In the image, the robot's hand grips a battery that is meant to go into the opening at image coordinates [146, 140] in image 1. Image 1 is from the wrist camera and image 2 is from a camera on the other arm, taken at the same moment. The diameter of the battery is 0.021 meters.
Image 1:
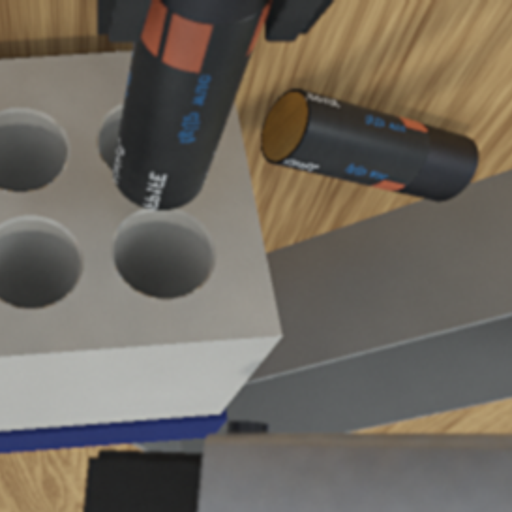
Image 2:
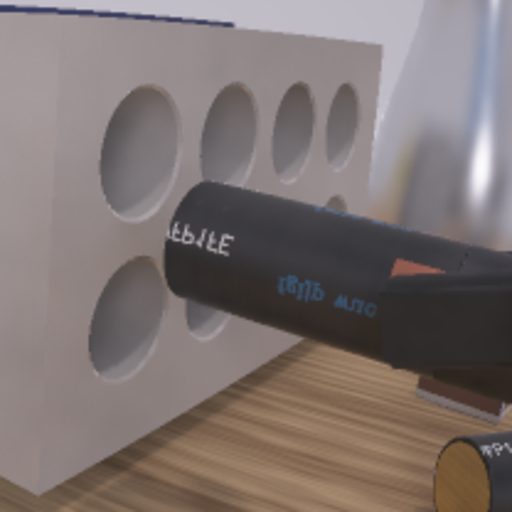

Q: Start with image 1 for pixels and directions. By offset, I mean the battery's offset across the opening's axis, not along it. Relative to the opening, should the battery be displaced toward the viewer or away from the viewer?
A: Away from the viewer

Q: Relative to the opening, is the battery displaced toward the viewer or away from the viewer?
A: Toward the viewer

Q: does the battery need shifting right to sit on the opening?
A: no

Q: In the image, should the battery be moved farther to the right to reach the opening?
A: No

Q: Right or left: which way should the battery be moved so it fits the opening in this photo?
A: left
